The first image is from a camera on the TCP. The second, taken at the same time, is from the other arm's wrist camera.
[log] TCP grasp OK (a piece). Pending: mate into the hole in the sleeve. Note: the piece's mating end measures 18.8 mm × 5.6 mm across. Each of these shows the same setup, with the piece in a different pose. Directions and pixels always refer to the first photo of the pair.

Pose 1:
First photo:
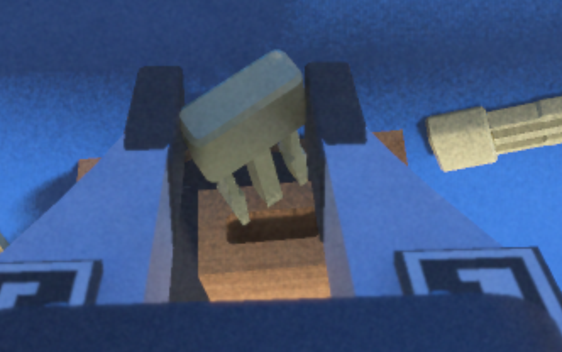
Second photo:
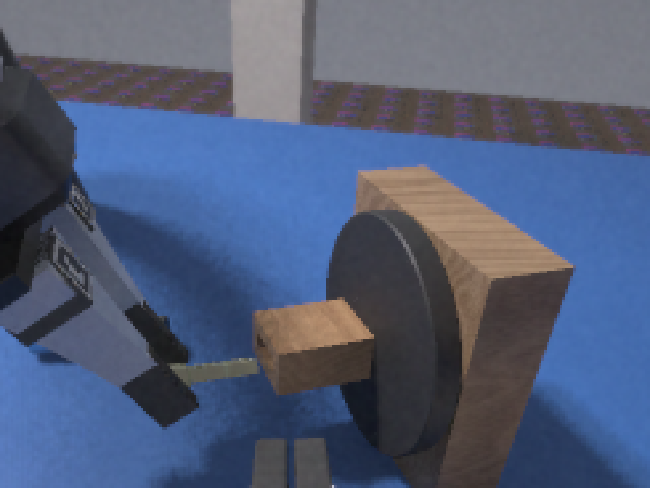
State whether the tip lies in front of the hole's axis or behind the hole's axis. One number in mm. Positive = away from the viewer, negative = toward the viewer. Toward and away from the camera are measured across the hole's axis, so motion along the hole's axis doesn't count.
5
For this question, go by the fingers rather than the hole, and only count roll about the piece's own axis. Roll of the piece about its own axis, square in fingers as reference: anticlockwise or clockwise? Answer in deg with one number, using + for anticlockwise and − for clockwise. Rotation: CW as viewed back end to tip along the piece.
32
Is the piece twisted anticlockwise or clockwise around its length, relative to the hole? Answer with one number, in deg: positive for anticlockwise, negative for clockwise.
31

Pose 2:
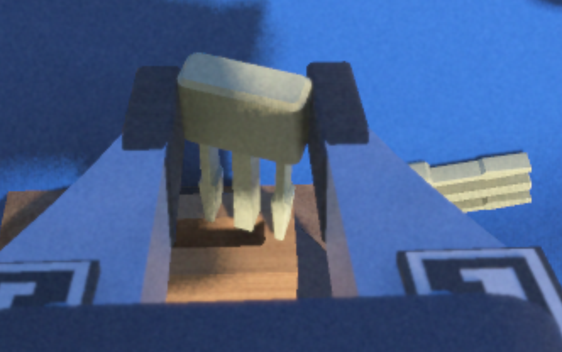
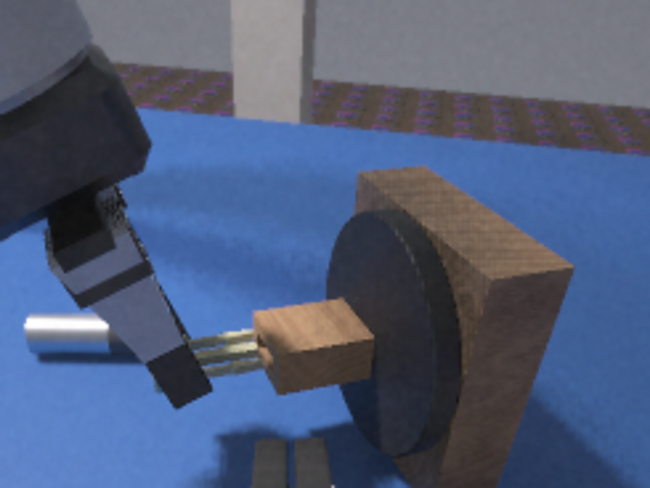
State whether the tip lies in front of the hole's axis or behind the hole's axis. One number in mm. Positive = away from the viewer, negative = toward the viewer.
2
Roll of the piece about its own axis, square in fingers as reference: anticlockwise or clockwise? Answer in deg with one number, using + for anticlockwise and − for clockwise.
-19
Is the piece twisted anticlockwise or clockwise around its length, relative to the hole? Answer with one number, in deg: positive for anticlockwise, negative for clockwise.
-19

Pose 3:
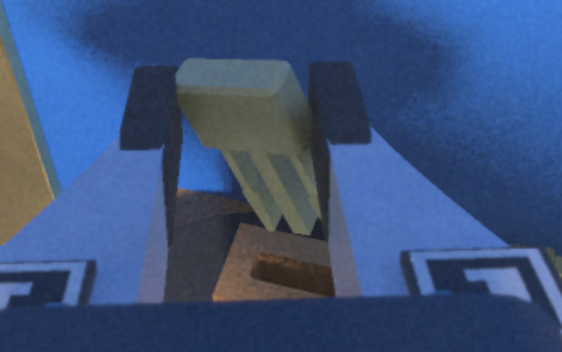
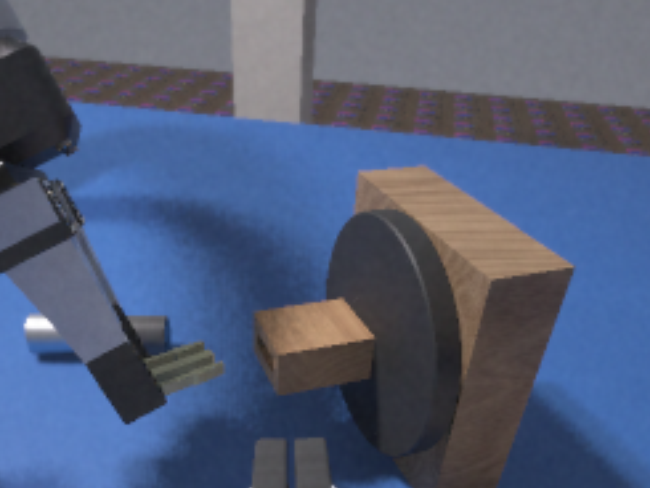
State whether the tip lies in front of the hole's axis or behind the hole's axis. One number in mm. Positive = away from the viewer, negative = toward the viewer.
-1
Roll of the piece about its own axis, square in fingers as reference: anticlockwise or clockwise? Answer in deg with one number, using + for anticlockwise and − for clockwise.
-26
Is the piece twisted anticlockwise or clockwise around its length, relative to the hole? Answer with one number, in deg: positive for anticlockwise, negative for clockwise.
-6

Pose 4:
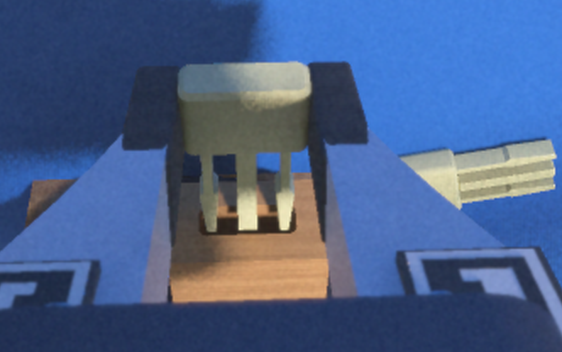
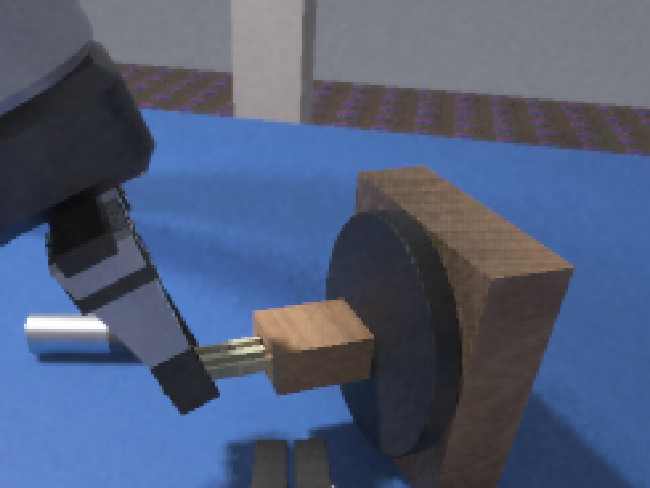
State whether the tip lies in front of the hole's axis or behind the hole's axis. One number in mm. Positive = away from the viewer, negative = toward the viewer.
0
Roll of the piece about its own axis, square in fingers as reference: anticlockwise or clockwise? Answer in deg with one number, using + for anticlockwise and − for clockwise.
0
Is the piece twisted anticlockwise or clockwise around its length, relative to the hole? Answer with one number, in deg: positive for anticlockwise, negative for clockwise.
0
